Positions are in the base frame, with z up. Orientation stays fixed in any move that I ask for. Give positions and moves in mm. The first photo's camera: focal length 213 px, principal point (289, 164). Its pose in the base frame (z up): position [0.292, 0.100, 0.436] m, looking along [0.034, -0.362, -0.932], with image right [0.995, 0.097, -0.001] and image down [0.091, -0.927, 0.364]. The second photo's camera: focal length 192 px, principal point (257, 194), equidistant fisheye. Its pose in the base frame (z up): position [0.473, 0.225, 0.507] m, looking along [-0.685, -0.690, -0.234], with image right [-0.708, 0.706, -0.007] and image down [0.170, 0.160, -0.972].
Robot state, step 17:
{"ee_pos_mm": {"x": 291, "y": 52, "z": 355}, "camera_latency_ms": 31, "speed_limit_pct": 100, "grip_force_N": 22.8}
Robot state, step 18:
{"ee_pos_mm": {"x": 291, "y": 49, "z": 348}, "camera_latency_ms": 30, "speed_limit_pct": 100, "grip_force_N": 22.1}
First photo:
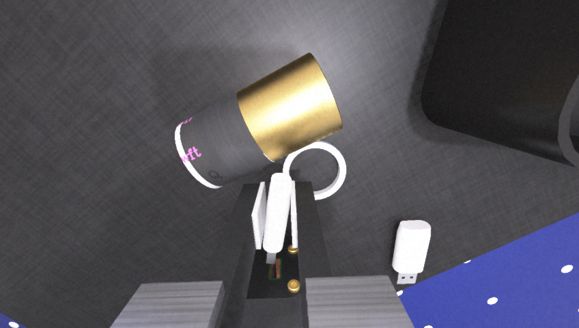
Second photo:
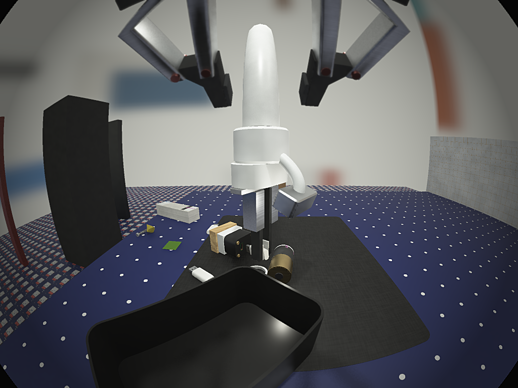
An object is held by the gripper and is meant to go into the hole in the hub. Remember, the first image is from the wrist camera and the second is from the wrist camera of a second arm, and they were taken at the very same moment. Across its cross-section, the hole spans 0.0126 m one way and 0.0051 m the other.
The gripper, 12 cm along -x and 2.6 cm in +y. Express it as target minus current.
{"x": -120, "y": 26, "z": 0}

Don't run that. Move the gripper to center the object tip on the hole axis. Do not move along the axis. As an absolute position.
{"x": 292, "y": 49, "z": 347}

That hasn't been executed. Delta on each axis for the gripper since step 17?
{"x": 0, "y": -3, "z": -7}
